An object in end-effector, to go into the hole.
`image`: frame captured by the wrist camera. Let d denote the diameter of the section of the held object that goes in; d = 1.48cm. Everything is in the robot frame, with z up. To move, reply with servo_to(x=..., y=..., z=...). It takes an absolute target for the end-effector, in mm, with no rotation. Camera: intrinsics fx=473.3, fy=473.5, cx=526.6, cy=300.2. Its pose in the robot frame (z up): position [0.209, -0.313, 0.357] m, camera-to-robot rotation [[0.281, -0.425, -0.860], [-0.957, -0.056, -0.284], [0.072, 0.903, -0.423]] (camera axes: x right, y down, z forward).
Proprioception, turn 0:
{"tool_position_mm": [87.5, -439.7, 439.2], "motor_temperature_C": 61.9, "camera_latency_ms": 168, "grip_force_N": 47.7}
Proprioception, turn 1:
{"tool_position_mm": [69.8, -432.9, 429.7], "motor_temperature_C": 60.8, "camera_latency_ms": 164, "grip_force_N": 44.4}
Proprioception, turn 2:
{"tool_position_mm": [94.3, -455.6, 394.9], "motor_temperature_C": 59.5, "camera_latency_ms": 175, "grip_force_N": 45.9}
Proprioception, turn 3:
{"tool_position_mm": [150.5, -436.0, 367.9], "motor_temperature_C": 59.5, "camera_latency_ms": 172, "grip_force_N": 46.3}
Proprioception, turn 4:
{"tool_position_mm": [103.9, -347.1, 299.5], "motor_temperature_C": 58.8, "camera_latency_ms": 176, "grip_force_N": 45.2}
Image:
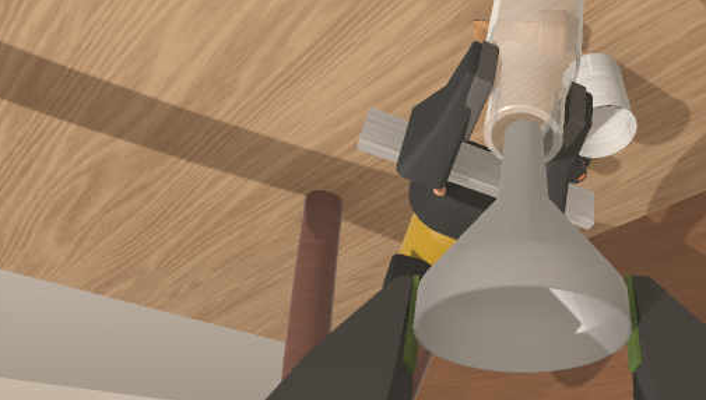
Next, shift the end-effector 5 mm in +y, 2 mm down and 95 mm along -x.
servo_to(x=8.9, y=-342.1, z=297.5)
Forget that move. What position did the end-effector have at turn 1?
[69.8, -432.9, 429.7]
